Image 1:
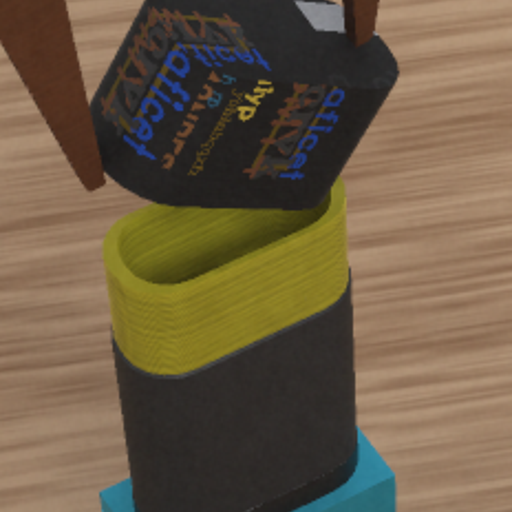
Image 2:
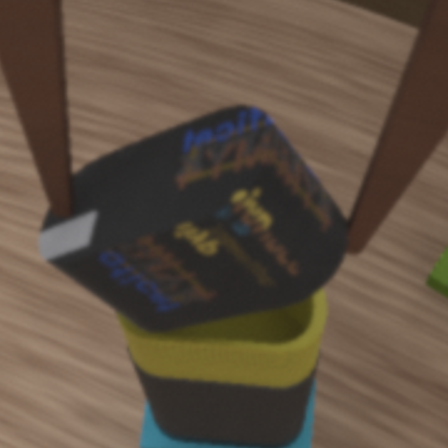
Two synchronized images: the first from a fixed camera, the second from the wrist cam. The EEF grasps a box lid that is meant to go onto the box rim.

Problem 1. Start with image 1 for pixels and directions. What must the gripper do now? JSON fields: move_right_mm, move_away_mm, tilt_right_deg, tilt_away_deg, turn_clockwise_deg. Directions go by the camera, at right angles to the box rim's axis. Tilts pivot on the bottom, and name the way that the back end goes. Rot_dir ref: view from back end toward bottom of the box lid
{"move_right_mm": 2.8, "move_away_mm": 1.0, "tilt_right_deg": -30, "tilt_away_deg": -11, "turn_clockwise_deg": 0}
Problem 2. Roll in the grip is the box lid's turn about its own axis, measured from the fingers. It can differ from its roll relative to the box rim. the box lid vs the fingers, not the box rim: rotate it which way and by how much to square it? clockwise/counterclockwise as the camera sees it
counterclockwise, 2°
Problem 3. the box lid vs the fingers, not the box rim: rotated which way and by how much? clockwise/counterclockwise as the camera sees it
clockwise, 2°
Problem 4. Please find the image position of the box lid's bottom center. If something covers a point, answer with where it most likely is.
(204, 160)
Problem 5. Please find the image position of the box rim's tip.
(224, 220)
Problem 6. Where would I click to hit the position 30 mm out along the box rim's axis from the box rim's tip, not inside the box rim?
(215, 107)
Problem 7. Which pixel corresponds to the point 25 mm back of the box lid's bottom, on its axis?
(264, 55)
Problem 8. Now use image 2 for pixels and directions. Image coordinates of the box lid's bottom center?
(230, 265)
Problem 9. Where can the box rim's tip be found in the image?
(220, 300)
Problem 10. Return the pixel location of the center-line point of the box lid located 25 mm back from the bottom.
(160, 198)
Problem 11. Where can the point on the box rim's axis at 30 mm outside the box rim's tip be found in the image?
(214, 233)
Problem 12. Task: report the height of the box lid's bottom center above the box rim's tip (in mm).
18 mm
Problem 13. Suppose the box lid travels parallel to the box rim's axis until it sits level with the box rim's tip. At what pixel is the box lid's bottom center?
(232, 302)
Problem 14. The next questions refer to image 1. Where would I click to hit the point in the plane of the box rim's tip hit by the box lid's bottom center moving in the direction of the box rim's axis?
(210, 225)
